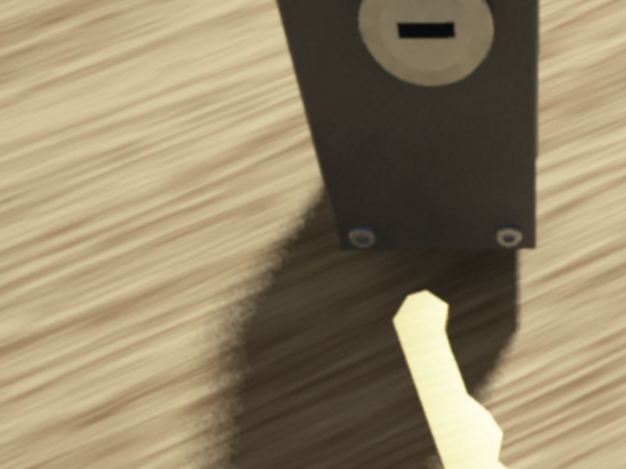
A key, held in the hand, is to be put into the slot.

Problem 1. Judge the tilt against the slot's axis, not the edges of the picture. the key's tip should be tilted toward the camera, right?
no
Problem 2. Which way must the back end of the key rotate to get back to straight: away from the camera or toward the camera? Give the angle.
Toward the camera, 2°
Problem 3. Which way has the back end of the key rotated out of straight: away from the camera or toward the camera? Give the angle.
Away from the camera, 2°
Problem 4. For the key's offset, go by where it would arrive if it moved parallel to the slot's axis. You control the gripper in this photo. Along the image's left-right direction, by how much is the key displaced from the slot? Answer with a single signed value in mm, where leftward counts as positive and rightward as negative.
-1.0 mm
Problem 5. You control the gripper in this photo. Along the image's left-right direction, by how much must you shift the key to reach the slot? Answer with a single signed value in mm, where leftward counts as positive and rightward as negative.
+1.0 mm
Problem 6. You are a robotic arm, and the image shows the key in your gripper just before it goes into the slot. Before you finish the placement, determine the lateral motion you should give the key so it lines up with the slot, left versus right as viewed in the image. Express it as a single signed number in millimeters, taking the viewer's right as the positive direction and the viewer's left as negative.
-1.0 mm
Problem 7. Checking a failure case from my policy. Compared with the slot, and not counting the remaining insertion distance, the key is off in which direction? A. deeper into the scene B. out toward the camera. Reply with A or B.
A
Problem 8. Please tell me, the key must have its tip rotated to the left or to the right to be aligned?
To the right.
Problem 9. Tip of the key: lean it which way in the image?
Right
